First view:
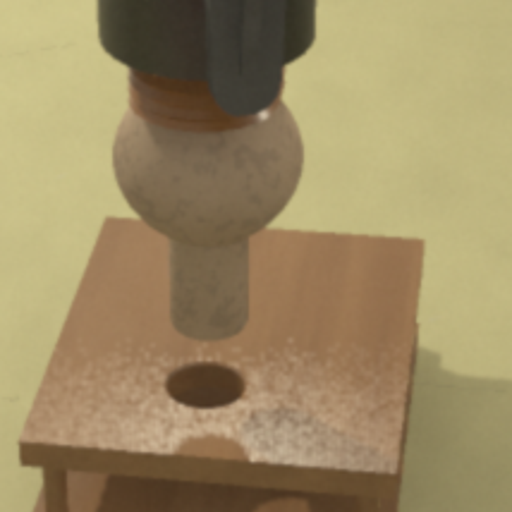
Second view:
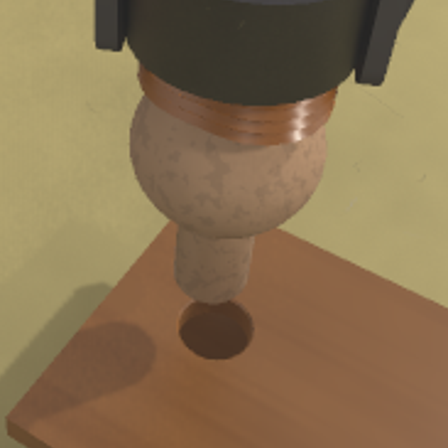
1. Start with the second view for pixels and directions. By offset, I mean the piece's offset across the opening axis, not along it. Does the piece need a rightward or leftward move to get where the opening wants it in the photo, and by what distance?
Rightward, 3 mm
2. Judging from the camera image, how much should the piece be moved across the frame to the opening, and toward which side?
3 mm toward the right
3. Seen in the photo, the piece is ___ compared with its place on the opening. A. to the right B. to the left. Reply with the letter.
B
